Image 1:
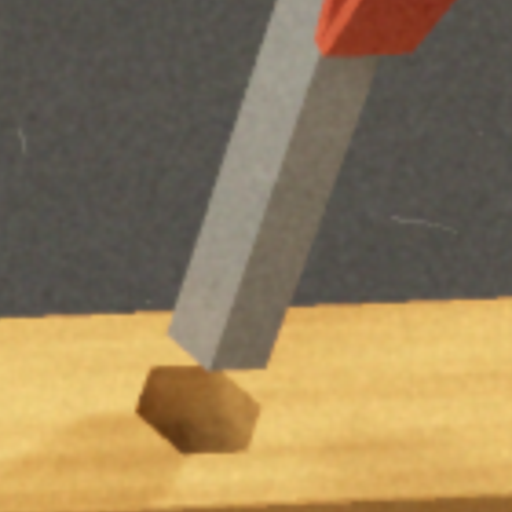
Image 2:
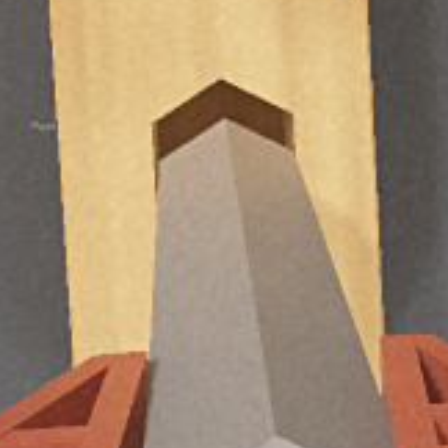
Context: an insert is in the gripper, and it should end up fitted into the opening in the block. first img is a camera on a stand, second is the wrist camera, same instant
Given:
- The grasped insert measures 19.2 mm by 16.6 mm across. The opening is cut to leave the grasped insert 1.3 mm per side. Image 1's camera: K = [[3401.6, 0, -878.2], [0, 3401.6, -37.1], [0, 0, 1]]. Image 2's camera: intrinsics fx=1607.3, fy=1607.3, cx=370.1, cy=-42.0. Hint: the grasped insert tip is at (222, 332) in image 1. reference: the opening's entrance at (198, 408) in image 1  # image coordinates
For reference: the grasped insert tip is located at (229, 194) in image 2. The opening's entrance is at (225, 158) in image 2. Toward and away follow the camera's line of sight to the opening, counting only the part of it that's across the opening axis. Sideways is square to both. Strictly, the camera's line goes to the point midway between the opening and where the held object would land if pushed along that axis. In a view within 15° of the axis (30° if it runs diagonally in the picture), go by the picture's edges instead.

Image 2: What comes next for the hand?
It's lined up and straight, so push it straight in.
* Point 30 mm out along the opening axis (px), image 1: (239, 291)
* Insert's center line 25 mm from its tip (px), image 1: (257, 231)
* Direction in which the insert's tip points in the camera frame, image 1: [-0.01, 0.73, 0.68]
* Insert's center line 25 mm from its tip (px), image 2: (236, 247)
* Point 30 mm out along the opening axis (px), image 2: (231, 210)
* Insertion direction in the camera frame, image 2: [-0.12, -0.08, 0.99]
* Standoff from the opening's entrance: 19.9 mm
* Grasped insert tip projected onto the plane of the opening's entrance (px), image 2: (225, 161)
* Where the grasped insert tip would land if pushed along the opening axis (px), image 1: (195, 408)

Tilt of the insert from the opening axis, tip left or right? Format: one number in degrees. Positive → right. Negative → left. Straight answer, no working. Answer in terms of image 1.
0
